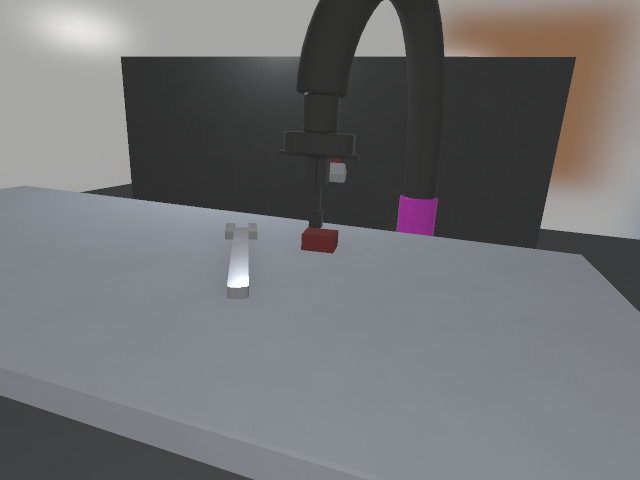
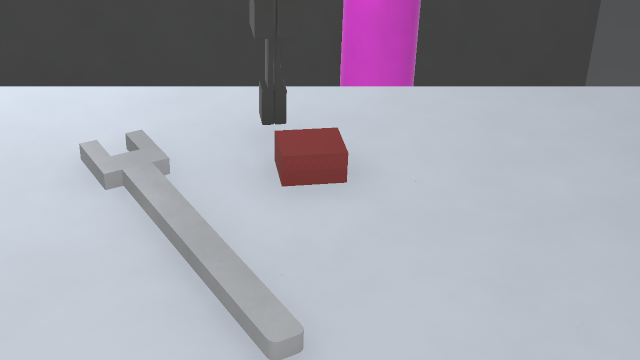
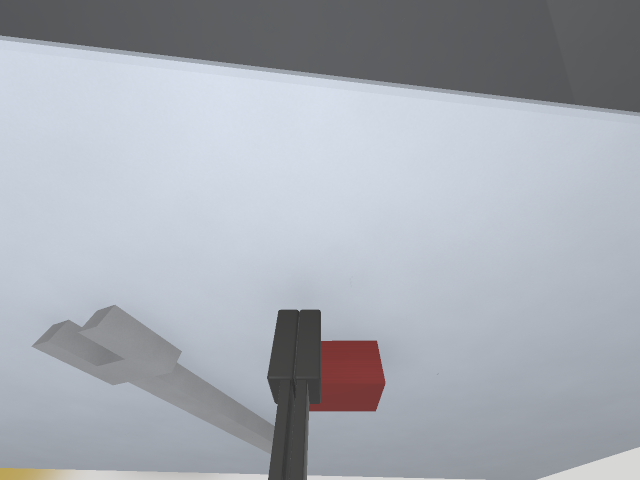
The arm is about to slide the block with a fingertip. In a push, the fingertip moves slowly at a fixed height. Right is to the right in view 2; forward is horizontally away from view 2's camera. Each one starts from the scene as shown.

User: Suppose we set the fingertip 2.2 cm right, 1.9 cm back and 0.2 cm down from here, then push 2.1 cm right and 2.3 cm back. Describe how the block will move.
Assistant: It slides, and turns clockwise by about 15° (seen from above).

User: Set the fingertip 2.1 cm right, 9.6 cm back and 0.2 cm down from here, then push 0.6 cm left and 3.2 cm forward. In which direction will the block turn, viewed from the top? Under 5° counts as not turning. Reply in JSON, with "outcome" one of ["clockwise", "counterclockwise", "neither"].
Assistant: {"outcome": "clockwise"}

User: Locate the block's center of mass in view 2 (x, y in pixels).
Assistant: (310, 156)

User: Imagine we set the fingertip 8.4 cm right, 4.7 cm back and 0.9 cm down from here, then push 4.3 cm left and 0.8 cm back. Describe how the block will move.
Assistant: It slides along with almost no turn.

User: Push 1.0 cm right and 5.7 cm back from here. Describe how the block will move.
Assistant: It slides, and turns counterclockwise by about 35° (seen from above).

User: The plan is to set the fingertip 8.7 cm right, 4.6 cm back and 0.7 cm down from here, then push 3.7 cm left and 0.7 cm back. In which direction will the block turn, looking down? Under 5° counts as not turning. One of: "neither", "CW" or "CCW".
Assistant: neither

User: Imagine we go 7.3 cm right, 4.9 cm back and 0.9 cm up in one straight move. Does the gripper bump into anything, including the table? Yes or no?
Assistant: Yes

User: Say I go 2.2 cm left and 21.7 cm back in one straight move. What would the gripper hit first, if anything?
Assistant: The block

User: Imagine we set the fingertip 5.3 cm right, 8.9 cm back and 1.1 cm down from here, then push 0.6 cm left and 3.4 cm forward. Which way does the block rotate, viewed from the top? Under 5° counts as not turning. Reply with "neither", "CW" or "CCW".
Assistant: CCW

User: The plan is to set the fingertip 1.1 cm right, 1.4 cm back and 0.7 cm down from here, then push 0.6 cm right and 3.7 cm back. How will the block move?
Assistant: It slides, and turns counterclockwise by about 15° (seen from above).

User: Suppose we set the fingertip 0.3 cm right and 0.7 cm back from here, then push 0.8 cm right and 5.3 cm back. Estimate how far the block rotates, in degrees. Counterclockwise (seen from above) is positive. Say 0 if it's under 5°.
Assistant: 42
